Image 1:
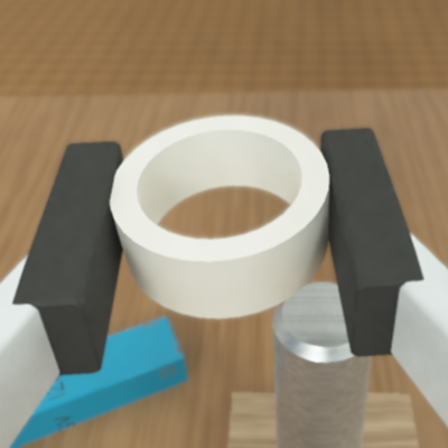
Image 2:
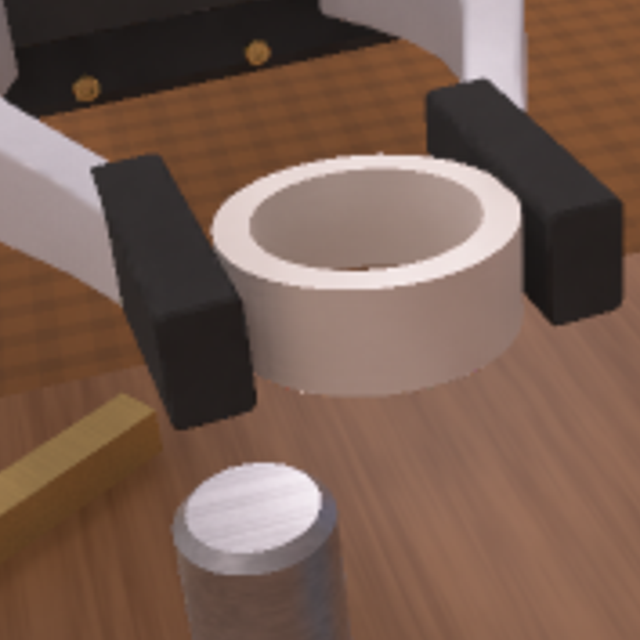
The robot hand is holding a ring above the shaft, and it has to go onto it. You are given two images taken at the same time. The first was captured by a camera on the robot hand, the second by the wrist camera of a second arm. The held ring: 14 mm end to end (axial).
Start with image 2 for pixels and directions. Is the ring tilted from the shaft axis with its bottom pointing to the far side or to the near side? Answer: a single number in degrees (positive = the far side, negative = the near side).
-4.0
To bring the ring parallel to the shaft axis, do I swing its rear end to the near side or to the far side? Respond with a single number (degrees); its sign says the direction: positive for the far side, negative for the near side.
-4.0
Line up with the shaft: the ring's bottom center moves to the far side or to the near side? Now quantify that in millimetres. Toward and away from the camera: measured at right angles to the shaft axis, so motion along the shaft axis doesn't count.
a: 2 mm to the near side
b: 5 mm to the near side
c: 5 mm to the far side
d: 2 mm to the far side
b
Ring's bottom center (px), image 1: [227, 236]
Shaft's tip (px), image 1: [323, 313]
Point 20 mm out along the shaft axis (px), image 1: [326, 244]
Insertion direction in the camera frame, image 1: [0.03, 0.81, 0.59]
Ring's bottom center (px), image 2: [373, 318]
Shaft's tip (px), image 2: [253, 506]
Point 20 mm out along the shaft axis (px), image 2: [234, 383]
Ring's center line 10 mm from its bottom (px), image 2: [368, 248]
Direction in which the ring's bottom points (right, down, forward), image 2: [0.06, 0.90, 0.44]
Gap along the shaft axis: 24 mm
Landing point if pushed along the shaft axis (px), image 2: [386, 464]
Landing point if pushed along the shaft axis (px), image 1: [234, 320]
